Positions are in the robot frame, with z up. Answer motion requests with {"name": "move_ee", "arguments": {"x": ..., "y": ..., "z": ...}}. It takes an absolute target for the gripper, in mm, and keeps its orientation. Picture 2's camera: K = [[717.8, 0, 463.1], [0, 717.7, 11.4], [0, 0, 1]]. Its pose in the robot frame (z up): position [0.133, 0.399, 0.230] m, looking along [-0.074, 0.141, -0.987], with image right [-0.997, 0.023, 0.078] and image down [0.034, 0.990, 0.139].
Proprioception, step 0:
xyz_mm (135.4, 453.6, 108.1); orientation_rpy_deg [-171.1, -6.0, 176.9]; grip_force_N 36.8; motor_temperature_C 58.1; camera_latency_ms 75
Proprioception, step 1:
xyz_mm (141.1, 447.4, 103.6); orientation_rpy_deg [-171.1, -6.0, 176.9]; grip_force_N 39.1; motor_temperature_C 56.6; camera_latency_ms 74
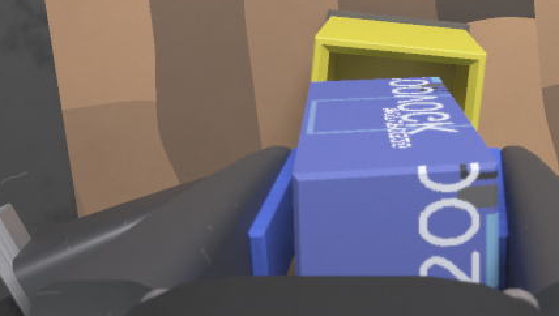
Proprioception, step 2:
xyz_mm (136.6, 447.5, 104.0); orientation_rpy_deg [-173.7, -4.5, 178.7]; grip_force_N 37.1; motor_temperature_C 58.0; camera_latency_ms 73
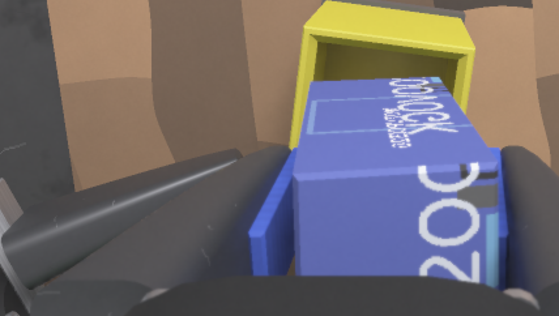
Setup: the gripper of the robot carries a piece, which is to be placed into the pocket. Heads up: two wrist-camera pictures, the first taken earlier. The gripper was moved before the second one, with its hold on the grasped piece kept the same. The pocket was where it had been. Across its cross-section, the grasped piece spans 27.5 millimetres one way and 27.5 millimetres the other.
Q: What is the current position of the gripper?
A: (136.6, 447.5, 104.0)

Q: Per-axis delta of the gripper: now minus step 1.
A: (-4.5, 0.1, 0.4)

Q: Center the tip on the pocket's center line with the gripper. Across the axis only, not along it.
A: {"name": "move_ee", "arguments": {"x": 136.8, "y": 448.9, "z": 104.0}}

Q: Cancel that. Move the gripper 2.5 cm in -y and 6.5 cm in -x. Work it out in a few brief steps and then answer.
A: Now at (136.6, 447.5, 104.0)
Move by (-65.0, -25.0, 0.0)
x: 136.6 - 65.0 = 71.6
y: 447.5 - 25.0 = 422.5
z: 104.0 + 0.0 = 104.0
So: {"name": "move_ee", "arguments": {"x": 71.6, "y": 422.5, "z": 104.0}}
